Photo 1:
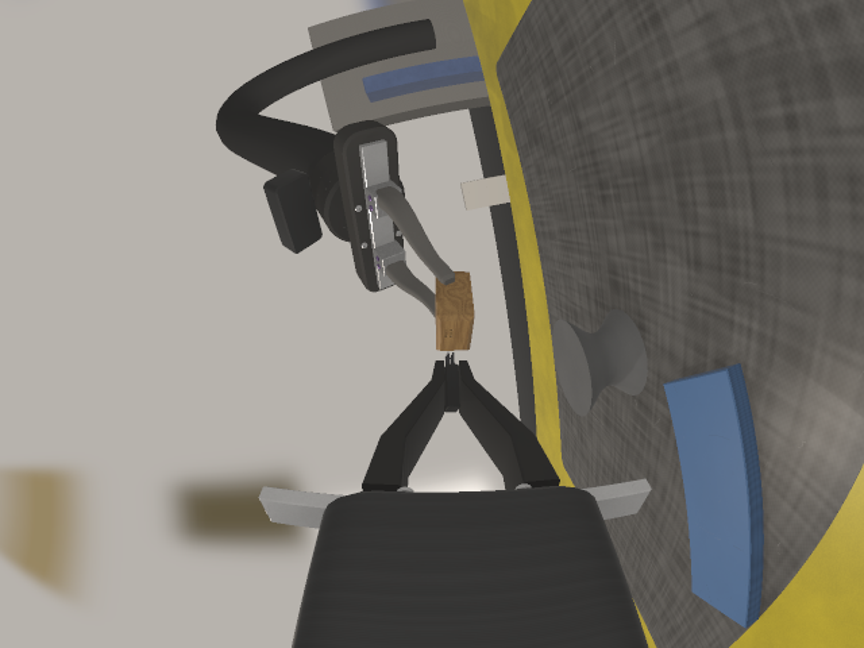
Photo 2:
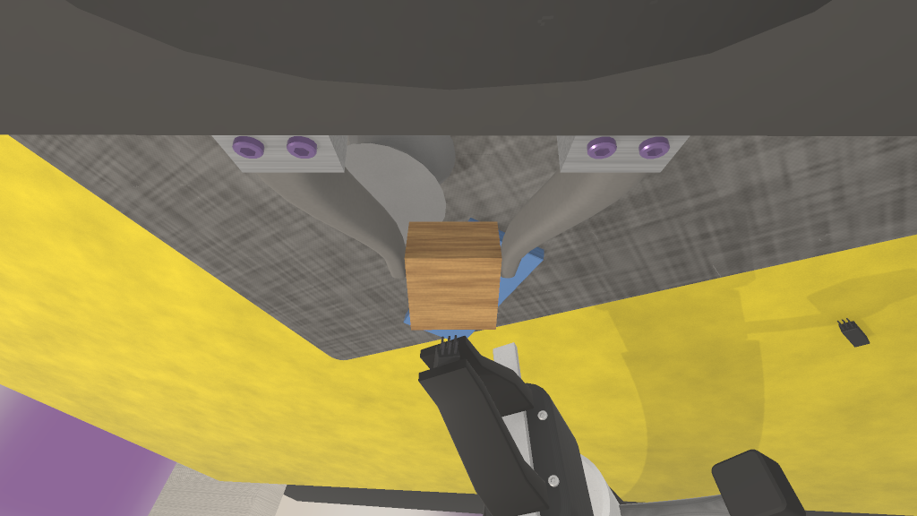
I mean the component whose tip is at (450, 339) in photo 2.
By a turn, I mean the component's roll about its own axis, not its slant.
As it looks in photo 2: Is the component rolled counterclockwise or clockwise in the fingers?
Counterclockwise
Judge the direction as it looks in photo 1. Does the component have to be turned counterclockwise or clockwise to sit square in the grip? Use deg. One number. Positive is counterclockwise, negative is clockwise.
11
